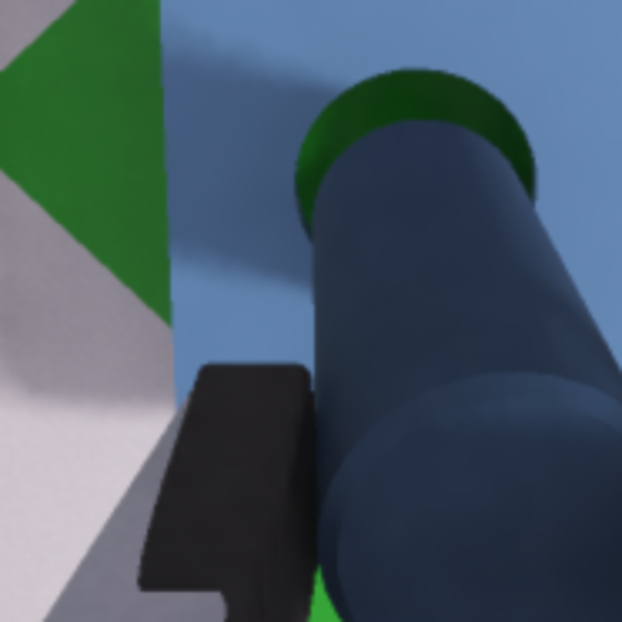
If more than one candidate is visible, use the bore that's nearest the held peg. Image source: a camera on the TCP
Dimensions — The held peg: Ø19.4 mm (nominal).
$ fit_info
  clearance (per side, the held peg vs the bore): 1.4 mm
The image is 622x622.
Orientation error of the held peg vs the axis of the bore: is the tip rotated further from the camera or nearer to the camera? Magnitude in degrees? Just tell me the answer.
further, 1 degree
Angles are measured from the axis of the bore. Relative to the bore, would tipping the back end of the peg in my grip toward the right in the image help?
No
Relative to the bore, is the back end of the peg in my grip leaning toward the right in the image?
Yes
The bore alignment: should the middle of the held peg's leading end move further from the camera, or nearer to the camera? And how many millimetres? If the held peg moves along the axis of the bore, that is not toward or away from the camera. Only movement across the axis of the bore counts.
nearer, 2.6 mm
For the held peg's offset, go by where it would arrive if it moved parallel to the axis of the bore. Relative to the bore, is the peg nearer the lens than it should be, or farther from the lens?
Farther
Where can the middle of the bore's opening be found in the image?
(416, 188)
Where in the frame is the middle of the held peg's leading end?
(419, 221)
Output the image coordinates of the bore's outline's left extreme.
(295, 199)
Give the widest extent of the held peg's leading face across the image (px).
191 px
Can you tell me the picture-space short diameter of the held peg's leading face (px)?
179 px
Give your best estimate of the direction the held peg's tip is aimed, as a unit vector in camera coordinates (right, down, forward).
[-0.13, -0.36, 0.92]
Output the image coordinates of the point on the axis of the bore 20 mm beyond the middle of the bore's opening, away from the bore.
(424, 270)
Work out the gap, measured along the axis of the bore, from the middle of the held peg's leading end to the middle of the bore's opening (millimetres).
1.5 mm
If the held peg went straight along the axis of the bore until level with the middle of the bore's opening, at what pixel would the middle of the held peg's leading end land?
(419, 215)
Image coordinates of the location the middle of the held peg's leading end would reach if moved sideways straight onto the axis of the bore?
(417, 193)
